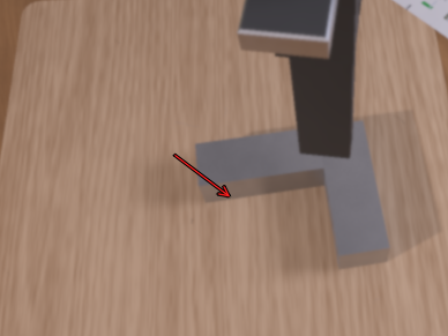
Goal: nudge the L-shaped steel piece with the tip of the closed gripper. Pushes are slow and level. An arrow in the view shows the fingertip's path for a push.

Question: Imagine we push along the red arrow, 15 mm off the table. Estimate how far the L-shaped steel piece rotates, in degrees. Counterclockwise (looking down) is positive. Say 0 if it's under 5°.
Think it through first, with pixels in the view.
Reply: The push goes from (174, 155) to (228, 195).
In the view, it goes mostly right.
The center of mass is at (308, 180).
The push's line passes below the center of mass.
Pushing right, below the center of mass, turns it counterclockwise.
Answer: 15
